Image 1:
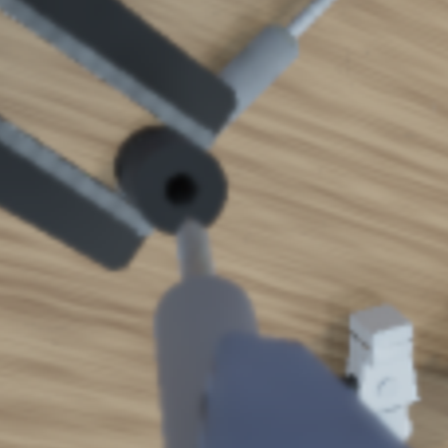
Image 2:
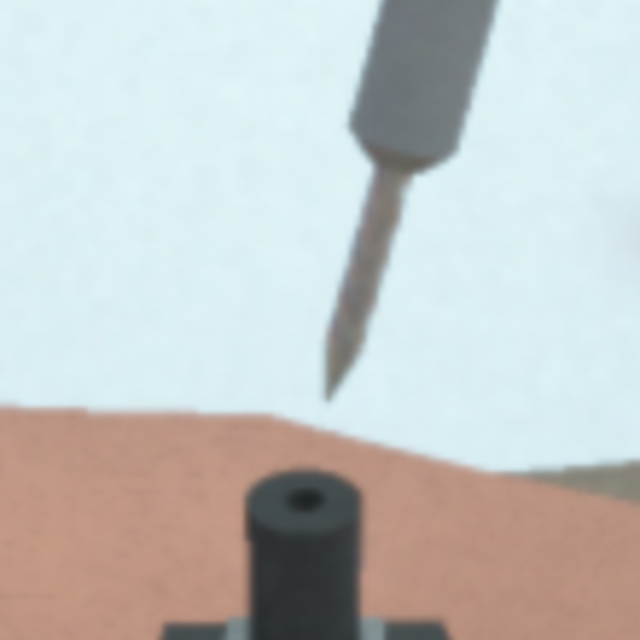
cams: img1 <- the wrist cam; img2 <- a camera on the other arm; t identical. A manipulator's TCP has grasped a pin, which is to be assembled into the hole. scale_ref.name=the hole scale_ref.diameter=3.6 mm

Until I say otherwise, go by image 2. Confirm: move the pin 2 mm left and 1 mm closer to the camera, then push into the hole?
No. Swing the pin's rear end 14° left and 6° closer to the camera, pivoting on its tip. Then make that move, and slide it straight in.
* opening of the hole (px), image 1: (181, 190)
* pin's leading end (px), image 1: (189, 220)
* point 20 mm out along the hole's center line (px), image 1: (208, 214)
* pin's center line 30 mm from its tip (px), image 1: (210, 358)
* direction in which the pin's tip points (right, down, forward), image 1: [-0.10, -0.37, 0.92]
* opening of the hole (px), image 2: (304, 499)
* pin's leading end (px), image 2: (326, 402)
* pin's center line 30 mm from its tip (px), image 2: (425, 53)
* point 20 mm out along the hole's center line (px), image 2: (304, 289)
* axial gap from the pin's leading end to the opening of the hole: 9 mm
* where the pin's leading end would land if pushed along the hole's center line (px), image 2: (325, 494)
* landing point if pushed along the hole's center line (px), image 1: (178, 208)
